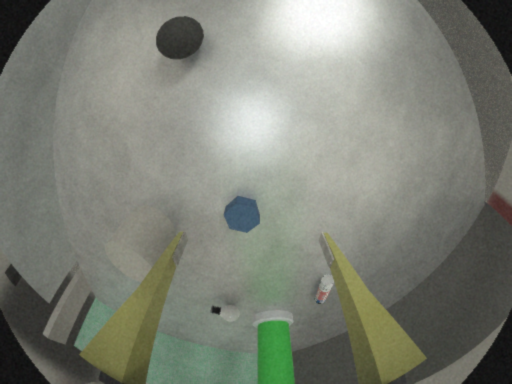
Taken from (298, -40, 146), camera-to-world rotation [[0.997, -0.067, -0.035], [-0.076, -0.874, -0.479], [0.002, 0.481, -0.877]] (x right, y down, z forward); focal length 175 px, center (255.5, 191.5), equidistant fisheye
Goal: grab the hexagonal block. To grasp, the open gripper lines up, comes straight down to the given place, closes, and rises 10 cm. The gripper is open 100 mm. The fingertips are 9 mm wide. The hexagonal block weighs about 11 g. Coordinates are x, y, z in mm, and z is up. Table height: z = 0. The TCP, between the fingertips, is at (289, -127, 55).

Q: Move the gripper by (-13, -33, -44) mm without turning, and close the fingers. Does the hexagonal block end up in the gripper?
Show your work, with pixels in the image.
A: Open fingertips: (197, 230) and (291, 231)
Their height above the table: 10 mm
Way in: clear.
The fingers overlap it by 4 mm from their tips.
They only catch its edge, so the first finger pushes it aside.
Answer: No.

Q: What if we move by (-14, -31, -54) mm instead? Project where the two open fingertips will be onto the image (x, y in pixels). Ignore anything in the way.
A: (198, 223) and (289, 224)

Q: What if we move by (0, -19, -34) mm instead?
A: (203, 226) and (307, 227)

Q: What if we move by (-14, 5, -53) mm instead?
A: (189, 195) and (290, 196)

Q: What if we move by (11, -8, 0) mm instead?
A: (202, 243) and (330, 241)
